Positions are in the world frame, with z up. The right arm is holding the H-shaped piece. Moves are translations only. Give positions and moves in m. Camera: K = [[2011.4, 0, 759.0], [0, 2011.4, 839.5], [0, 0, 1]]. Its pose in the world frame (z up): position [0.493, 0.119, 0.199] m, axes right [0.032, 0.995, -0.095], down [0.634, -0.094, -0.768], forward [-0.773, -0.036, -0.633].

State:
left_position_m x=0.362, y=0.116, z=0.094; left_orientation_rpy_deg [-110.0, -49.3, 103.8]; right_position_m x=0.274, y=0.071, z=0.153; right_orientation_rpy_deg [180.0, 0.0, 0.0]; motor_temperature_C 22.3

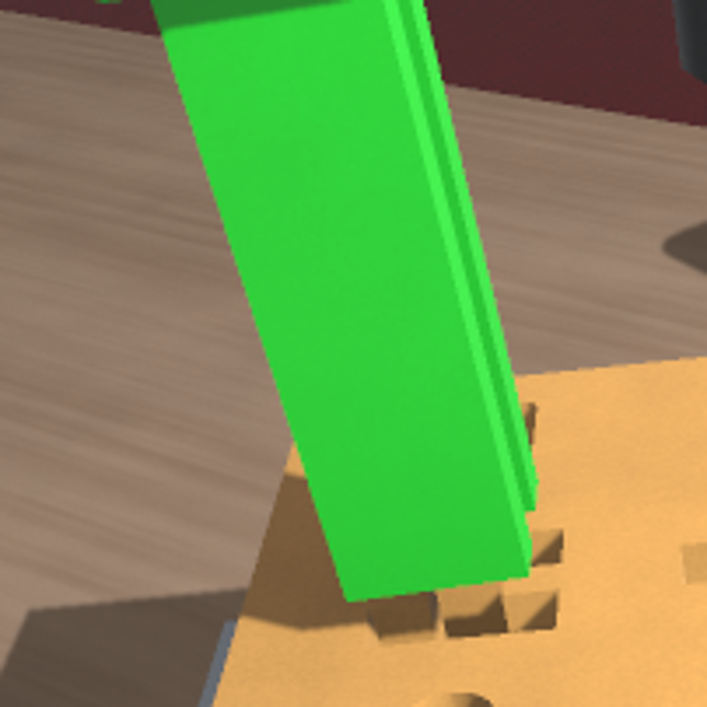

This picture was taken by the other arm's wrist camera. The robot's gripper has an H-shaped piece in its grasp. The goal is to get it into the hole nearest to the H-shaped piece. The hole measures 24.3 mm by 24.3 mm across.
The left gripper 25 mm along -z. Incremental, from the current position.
x=0.000, y=0.000, z=-0.025
